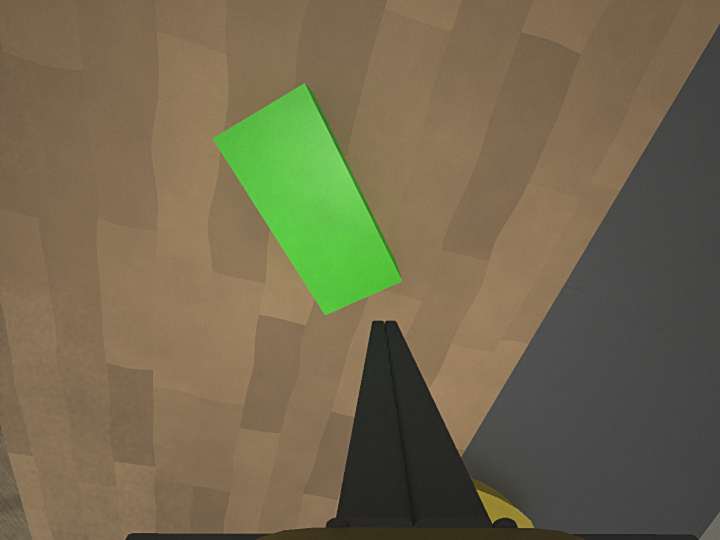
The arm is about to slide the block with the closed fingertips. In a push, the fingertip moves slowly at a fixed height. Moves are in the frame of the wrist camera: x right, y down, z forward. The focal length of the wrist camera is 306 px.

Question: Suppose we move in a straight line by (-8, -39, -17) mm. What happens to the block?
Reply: It slides, and turns counterclockwise by about 10° (seen from above).

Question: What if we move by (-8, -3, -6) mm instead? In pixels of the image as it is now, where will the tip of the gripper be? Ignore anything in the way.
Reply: (369, 324)

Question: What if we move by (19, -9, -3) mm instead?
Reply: (423, 311)
